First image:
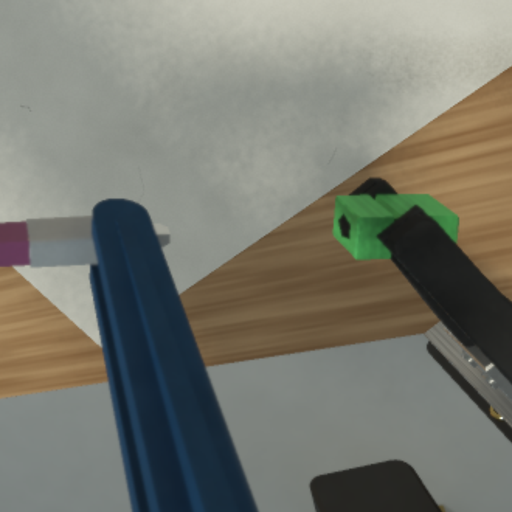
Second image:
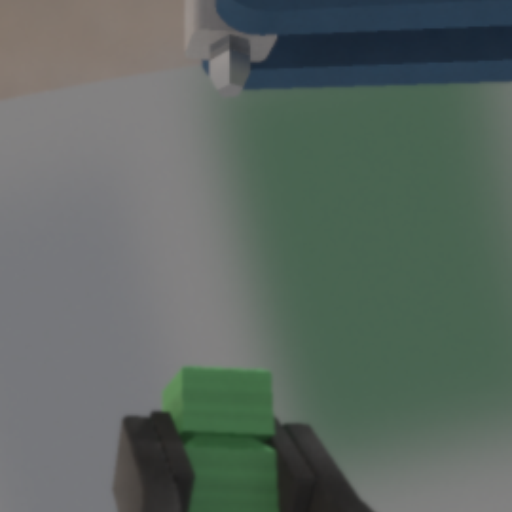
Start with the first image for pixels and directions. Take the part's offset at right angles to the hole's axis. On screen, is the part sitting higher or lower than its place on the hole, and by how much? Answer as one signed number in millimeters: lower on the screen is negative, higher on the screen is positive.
-1.0 mm
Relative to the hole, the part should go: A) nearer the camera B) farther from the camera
B
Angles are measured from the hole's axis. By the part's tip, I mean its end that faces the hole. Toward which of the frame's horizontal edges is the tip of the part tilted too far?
Toward the top edge
